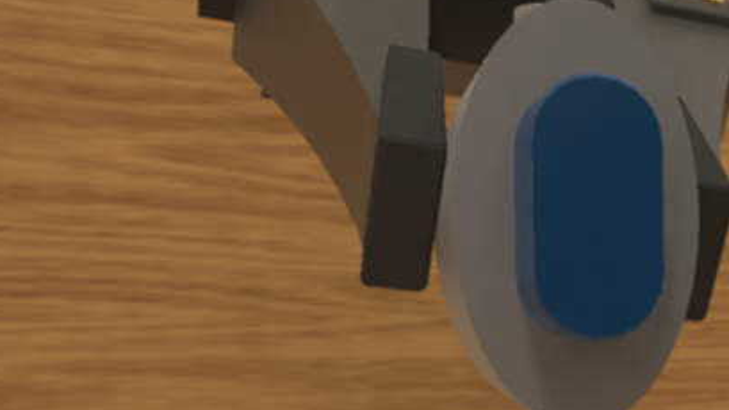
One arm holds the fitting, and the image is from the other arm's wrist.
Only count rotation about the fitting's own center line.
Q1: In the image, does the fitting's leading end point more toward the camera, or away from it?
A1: toward
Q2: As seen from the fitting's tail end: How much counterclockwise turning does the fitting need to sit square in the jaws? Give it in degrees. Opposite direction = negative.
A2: 7
